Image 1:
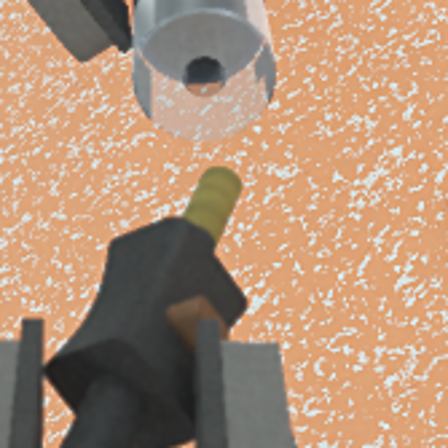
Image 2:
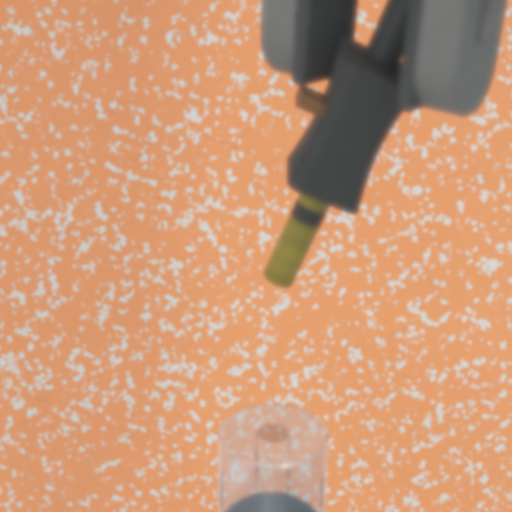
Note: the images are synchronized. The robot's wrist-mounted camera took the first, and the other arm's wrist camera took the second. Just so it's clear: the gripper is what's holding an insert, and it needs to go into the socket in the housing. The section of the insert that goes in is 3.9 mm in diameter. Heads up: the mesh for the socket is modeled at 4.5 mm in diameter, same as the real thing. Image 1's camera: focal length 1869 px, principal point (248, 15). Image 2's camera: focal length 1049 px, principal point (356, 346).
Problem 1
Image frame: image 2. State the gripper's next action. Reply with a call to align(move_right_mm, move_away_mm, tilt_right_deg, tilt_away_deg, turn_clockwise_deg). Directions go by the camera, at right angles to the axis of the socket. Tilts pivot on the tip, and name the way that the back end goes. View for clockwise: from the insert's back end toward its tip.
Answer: align(0.0, -1.6, -21, 0, 0)
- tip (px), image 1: (222, 182)
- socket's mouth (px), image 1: (204, 77)
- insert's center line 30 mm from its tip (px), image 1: (117, 406)
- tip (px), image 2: (277, 279)
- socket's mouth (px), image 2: (273, 432)
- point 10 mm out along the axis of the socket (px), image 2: (274, 369)
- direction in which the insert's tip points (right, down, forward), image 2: [-0.42, 0.79, 0.45]
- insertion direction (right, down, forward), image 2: [-0.06, 0.86, 0.51]
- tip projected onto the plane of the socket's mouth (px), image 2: (273, 425)
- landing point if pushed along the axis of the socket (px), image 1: (212, 89)

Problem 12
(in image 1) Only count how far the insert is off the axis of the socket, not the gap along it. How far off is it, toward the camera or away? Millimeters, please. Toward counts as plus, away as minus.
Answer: -1 mm

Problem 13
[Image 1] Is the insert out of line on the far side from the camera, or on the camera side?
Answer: On the far side from the camera, 1 mm.
